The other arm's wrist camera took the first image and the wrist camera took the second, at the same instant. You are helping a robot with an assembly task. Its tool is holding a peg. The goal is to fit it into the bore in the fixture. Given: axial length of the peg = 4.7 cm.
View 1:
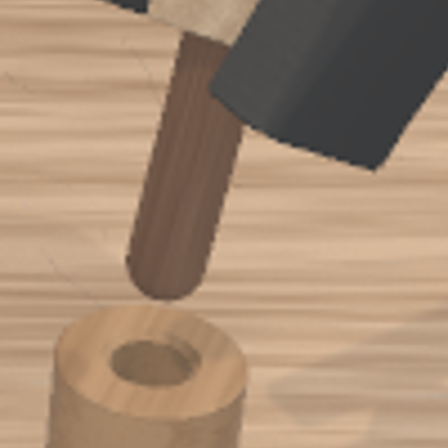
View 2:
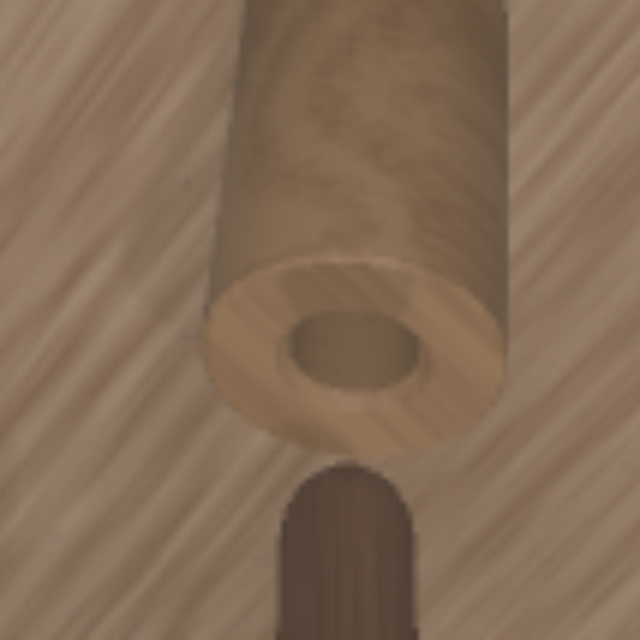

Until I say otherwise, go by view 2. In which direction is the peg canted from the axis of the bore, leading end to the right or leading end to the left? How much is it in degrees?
3° left

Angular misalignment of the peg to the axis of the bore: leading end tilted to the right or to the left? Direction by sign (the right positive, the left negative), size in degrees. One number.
-3

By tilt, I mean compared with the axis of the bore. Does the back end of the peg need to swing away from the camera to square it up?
Yes

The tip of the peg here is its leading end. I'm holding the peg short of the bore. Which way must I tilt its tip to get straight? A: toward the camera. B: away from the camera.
A

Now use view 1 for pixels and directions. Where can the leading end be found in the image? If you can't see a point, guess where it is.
[157, 293]

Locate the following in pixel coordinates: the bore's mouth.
[151, 357]

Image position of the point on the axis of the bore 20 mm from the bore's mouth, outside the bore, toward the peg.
[168, 203]

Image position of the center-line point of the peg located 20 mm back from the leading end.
[198, 137]

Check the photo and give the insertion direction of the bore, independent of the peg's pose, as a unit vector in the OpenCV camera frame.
[-0.03, 0.89, 0.46]

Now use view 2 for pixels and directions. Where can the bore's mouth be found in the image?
[353, 362]

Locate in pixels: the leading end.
[347, 482]

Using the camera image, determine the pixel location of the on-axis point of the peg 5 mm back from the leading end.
[347, 551]

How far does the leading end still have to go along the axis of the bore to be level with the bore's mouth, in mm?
8.6 mm

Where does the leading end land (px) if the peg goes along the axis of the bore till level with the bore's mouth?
[354, 364]

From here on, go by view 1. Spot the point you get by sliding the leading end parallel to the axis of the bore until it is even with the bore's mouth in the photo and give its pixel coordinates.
[150, 358]
